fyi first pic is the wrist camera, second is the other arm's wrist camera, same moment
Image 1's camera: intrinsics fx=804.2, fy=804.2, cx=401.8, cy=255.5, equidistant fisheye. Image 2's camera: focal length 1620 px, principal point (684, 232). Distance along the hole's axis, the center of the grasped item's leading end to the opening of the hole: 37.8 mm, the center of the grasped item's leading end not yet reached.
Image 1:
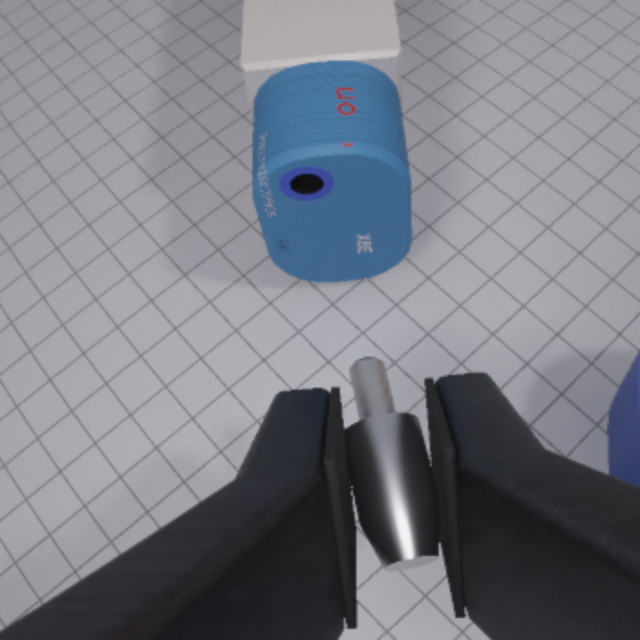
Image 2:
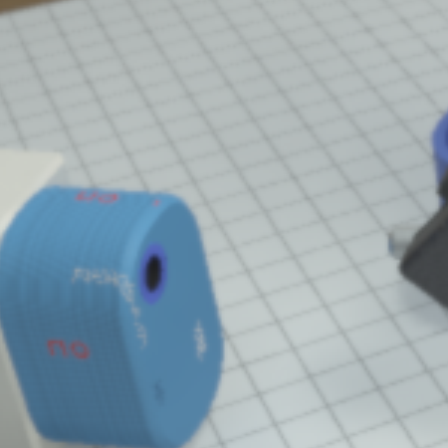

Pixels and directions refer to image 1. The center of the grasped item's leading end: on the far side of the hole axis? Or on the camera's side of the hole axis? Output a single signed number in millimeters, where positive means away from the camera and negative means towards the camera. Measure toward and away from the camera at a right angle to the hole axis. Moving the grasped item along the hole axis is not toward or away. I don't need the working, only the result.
-4.1
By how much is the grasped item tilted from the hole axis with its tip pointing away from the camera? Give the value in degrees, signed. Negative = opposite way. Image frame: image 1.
0.6
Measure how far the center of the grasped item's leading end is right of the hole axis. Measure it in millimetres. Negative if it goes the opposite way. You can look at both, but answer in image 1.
7.8
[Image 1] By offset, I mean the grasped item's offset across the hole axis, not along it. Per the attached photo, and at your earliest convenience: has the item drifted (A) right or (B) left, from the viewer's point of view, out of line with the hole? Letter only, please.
A
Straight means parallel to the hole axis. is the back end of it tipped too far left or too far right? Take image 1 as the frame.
right
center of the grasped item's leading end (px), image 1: (365, 362)
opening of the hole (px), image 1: (306, 184)
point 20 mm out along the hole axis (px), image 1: (310, 279)
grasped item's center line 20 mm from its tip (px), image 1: (393, 487)
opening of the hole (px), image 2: (153, 273)
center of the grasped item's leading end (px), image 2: (390, 243)
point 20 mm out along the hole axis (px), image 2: (271, 282)
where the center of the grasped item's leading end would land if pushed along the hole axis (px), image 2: (168, 227)
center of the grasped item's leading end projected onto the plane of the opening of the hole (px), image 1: (349, 167)
